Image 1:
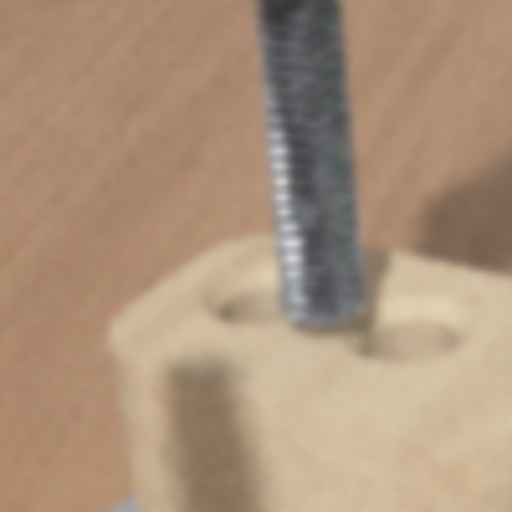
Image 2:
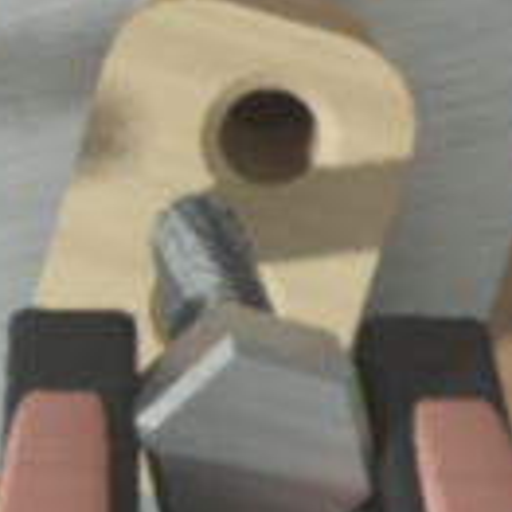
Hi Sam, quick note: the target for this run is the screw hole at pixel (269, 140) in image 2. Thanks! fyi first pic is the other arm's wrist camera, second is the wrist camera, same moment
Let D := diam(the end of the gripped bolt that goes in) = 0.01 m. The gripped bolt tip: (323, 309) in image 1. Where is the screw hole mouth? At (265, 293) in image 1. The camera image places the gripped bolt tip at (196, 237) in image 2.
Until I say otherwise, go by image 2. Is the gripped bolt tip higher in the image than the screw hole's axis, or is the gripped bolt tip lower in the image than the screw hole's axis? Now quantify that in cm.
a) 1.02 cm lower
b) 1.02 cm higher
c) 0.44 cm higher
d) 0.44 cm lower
a
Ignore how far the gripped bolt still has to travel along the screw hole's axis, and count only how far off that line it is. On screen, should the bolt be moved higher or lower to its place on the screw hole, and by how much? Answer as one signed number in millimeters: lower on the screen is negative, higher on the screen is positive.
+10.2 mm
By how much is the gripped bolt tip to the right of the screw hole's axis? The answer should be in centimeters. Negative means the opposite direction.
-0.78
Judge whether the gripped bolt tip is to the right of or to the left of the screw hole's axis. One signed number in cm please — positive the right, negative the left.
-0.78
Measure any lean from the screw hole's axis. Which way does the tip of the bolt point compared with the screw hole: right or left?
Left
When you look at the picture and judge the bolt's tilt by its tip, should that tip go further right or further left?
The tip should go further right.
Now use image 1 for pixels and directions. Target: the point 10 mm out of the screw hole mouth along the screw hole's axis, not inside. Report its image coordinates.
(255, 217)
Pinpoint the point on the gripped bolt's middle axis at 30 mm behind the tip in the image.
(302, 54)
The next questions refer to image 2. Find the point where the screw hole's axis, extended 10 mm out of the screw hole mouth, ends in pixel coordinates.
(271, 159)
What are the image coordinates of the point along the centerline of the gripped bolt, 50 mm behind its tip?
(244, 403)
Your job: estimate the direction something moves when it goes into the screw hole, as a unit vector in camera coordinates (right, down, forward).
[0.11, -0.10, 0.99]
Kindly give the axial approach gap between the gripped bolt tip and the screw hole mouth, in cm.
0.29 cm
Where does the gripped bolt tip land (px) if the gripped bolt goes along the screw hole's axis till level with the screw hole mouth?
(196, 230)
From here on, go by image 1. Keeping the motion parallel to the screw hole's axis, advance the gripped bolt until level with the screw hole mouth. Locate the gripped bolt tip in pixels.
(326, 332)
